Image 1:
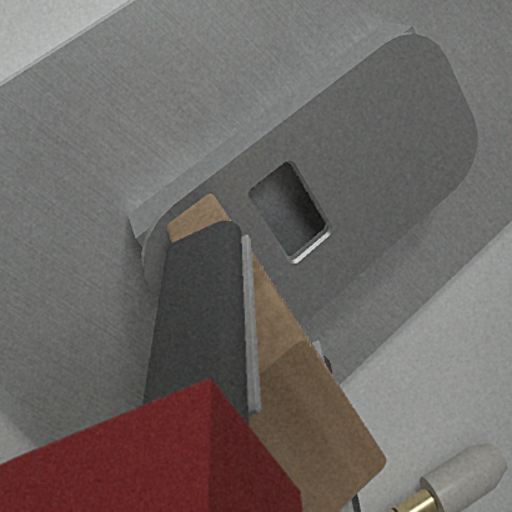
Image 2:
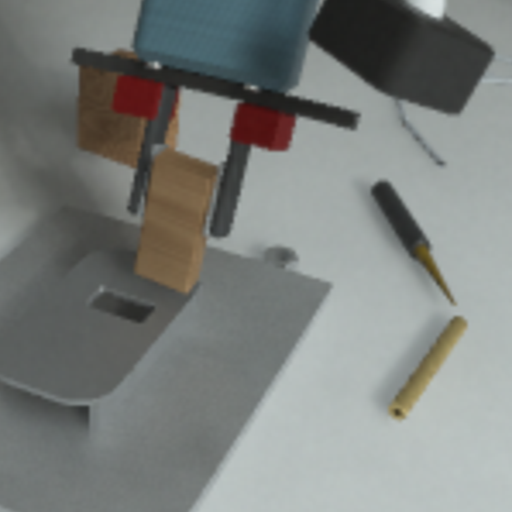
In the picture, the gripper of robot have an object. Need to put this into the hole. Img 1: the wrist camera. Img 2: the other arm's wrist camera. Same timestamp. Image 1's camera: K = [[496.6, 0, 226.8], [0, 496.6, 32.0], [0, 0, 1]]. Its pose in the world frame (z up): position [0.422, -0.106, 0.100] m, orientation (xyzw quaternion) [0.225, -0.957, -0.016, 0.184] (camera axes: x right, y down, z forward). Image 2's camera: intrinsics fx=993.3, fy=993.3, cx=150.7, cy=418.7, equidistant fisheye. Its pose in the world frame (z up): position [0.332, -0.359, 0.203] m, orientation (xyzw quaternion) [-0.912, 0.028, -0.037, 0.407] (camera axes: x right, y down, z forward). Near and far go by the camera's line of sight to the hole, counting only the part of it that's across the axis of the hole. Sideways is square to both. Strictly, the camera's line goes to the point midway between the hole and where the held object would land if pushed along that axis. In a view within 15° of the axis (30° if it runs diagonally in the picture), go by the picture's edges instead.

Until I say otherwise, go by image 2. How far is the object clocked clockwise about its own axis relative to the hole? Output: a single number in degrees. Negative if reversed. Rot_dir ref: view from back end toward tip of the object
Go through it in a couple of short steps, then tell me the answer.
Across its tip, its midline runs from (139, 265) to (192, 286)
Matched to the hole, that would run from (139, 265) to (192, 286)
So it's rolled about 0°
Answer: 0

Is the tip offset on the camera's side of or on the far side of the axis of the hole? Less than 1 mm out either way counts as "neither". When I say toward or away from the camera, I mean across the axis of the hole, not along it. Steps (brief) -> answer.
Image 2: tip at (165, 275), hole at (121, 304)
Image 1: tip at (216, 248), hole at (291, 213)
Let g be the gap along the axis, d the offset away from image 2's camera, and s the offset to the right in image 2
s ≈ 15.0 mm
In image 2 it looks 10.7 mm out along the axis: 0.82 g + 0.58 d - 0.02 s = 10.7
In image 1 it looks 15.5 mm across the axis (down is positive): 0.97 d + 0.23 s = 15.5
Solving: g = 4.6 mm, d = 12.4 mm
Answer: Far side

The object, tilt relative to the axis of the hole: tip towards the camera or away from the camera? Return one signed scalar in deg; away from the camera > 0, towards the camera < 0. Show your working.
If it were straight, the object would be seen about 57° from end-on
It's seen about 57° from end-on
Its back end leans 57 - 57 = 0°
Answer: 0

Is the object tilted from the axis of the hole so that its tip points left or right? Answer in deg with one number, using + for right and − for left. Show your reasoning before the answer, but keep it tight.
Tip at (165, 275)
30 mm back along its center line: (180, 202)
If it were straight, that would be at (170, 201)
The difference has a component of 9.9 px right
At about 3.01 px/mm, that's 9.9 / 3.01 = 3.3 mm
Its back end leans asin(3.3 / 30) = 6° that way, so its tip points left
Answer: -6

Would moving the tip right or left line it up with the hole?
Left
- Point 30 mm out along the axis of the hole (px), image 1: (375, 295)
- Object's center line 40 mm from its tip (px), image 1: (293, 402)
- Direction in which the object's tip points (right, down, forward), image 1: [-0.26, -0.05, 0.96]
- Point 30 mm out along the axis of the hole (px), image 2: (123, 229)
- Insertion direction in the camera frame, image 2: [-0.04, 0.74, 0.67]
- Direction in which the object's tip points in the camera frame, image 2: [-0.15, 0.73, 0.67]
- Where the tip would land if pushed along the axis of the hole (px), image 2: (165, 286)
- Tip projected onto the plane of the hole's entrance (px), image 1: (208, 237)
